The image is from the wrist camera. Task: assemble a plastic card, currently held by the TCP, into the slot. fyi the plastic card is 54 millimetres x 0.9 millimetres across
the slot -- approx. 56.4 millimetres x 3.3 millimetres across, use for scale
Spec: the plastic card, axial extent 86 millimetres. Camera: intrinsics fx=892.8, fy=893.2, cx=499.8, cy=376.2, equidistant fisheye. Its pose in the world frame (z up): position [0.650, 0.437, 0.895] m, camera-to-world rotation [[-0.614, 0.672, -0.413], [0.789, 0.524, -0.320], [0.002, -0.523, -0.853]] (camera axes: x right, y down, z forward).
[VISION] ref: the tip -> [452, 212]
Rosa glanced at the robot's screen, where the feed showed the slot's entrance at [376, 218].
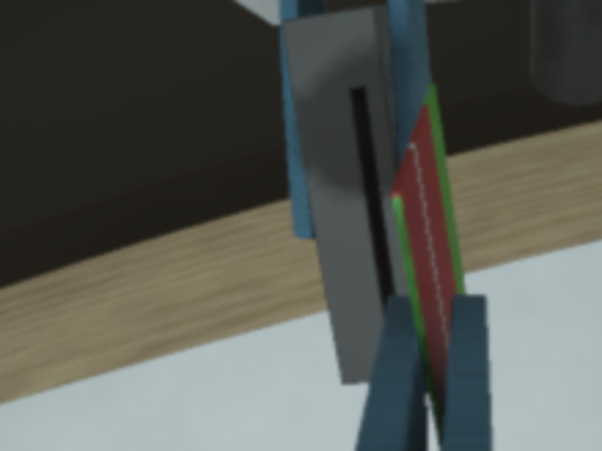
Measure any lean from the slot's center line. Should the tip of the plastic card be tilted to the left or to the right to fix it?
The tip should be tilted to the right.
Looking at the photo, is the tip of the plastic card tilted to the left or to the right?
To the left.
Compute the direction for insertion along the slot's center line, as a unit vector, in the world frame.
[-0.70, -0.43, -0.57]
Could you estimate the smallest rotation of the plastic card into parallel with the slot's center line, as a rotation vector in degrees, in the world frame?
[5, 0, -6]
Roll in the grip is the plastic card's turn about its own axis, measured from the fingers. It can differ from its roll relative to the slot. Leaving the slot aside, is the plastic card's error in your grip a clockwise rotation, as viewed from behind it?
No
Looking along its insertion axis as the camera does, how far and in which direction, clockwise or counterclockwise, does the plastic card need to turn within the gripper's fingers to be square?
It needs to turn 8° clockwise in the fingers.
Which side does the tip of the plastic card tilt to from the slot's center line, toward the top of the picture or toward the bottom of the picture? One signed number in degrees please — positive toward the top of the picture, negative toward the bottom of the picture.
3
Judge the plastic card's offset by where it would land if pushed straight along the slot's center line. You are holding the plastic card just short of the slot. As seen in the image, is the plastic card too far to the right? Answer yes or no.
Yes
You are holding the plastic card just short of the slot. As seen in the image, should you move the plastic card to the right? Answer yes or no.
No
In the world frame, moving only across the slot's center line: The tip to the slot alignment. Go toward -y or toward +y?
-y
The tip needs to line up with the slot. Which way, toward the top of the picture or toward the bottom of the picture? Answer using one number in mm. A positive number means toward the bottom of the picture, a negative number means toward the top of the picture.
2
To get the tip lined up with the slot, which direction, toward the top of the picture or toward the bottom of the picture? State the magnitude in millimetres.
down, 2 mm
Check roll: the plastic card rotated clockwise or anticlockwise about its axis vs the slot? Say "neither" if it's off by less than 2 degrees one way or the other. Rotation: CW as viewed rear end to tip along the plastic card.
neither
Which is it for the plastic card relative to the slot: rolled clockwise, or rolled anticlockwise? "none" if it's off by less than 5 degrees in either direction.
none
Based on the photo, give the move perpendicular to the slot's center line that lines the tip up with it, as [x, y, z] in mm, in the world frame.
[10.5, -13.2, -2.8]
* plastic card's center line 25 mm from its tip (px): [448, 251]
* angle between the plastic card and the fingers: 0 degrees
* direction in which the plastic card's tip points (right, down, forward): [-0.03, -0.44, 0.90]
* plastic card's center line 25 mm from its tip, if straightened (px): [432, 244]
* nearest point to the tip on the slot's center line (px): [371, 223]
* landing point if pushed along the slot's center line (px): [454, 208]
